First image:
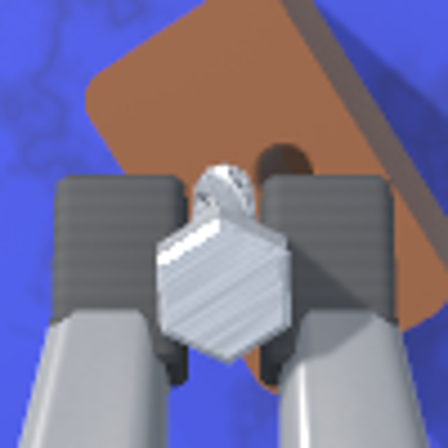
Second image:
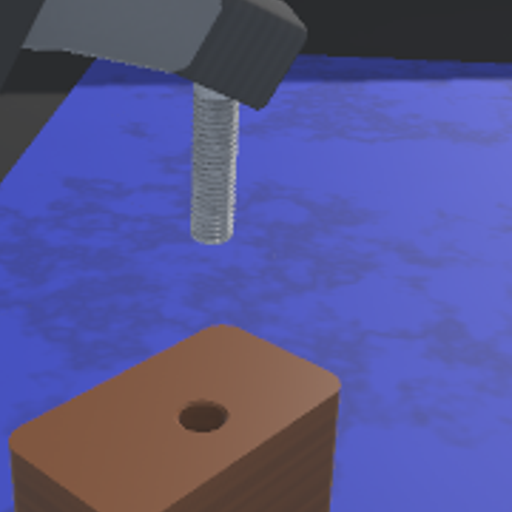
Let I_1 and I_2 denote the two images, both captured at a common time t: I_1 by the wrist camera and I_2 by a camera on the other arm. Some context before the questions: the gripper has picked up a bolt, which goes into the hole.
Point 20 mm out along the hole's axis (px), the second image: (203, 295)
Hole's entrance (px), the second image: (201, 415)
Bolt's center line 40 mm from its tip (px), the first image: (224, 284)
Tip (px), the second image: (211, 233)
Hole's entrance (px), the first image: (284, 175)

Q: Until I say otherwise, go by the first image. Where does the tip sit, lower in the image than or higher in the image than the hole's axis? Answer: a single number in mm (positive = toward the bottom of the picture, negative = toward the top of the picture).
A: -2

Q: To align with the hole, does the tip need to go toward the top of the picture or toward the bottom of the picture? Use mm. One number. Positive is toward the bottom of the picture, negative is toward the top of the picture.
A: 2
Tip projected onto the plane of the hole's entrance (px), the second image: (208, 403)
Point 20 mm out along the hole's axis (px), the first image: (262, 198)
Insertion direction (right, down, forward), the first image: [0.16, -0.19, 0.97]
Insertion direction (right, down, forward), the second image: [-0.02, 0.91, 0.42]

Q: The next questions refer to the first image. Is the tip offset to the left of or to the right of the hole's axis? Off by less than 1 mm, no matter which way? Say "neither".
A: Left

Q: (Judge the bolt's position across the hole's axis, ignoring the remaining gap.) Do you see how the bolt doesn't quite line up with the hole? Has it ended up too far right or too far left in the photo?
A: It's ended up too far left.

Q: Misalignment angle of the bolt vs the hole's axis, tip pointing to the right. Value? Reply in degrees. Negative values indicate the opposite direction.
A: -9

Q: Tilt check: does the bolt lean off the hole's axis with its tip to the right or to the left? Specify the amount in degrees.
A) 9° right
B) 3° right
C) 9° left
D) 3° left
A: C
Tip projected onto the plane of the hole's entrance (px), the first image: (261, 160)
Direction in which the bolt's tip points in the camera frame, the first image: [0.00, -0.22, 0.97]
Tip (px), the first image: (224, 192)
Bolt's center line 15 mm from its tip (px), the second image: (215, 137)

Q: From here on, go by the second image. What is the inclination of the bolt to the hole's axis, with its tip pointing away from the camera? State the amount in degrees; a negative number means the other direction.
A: 9

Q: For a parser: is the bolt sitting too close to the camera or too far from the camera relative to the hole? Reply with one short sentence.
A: It is too far from the camera.

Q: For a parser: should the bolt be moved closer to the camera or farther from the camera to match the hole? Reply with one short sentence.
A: It should be moved closer to the camera.
